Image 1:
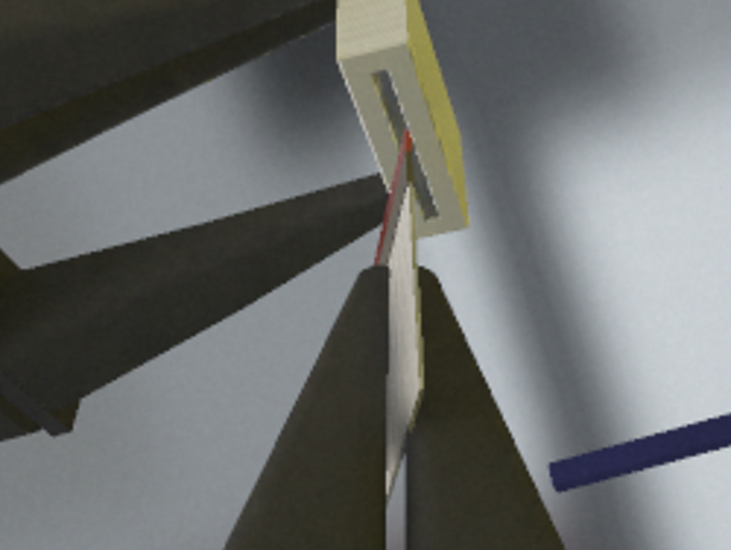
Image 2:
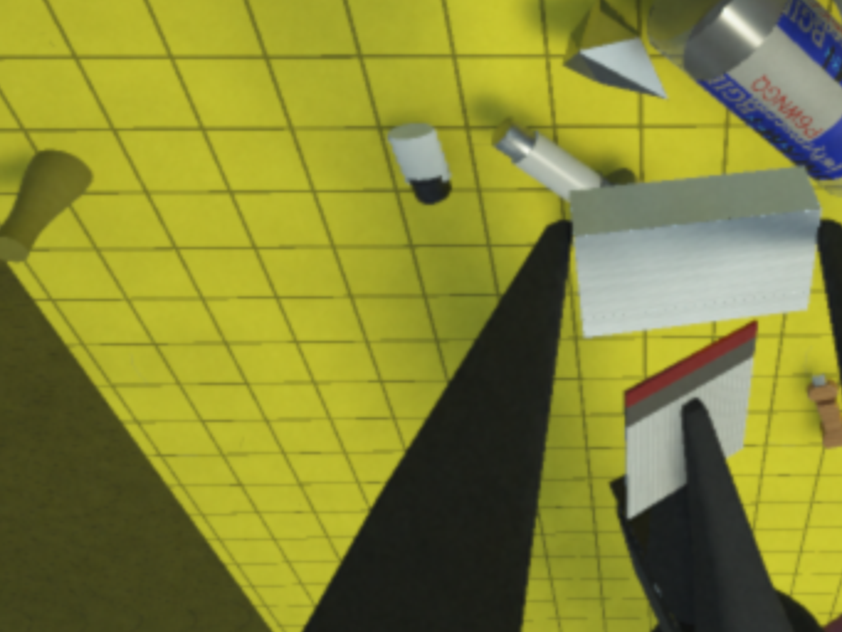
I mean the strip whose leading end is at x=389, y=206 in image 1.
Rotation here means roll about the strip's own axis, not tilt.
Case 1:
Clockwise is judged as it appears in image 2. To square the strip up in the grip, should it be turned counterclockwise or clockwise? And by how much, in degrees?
Clockwise, 8°

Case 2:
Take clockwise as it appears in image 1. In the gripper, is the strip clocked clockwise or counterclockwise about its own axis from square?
Clockwise

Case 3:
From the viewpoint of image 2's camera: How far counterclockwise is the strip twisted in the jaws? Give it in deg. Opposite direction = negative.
8
